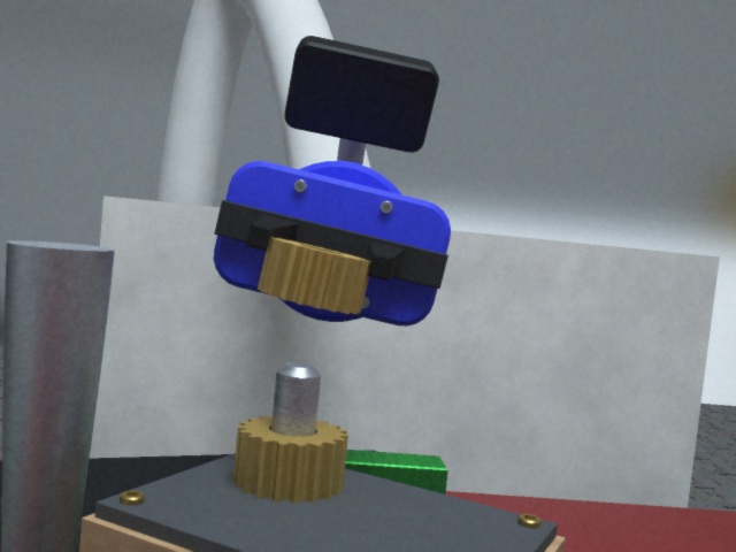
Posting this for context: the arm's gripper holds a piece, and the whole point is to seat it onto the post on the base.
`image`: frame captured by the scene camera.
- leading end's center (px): (309, 300)
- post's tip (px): (299, 365)
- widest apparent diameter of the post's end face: 29 px
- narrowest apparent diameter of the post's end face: 5 px
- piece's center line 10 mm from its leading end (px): (318, 264)
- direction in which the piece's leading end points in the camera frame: [-0.24, 0.97, 0.06]
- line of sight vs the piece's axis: 84.2 degrees
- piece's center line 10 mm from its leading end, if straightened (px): (312, 263)
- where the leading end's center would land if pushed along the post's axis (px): (303, 357)
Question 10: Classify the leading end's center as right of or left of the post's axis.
right
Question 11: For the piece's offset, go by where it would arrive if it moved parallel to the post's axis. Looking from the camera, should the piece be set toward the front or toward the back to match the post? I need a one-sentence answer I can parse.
It should be set toward the front.
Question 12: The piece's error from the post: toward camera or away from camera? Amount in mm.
Away from camera, 12.1 mm.
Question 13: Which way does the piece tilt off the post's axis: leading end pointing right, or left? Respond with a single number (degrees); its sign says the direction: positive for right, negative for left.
-8.1
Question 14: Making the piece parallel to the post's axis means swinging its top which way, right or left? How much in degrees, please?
left, 8.1 degrees
